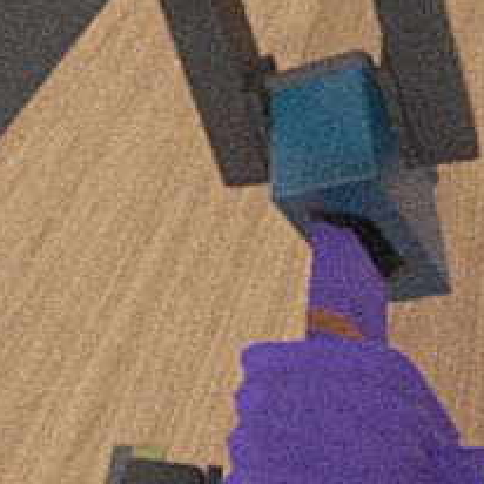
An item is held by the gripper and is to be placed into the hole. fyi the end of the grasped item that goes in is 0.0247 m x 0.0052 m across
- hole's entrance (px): [366, 249]
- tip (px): [355, 259]
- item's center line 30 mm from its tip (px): [348, 459]
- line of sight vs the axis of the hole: 62°
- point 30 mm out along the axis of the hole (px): [384, 443]
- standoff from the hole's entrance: 4 mm
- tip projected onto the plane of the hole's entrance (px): [354, 239]
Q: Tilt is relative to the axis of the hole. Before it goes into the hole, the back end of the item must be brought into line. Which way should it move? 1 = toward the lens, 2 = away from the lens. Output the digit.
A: 2
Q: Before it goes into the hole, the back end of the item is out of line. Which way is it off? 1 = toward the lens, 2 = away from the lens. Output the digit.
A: 1
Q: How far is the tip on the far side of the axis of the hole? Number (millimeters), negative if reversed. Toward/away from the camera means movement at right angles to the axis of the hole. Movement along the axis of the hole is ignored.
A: -4
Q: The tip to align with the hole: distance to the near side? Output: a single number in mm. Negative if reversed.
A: -4
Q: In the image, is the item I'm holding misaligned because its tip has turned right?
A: Yes
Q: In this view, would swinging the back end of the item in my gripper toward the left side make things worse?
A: Yes
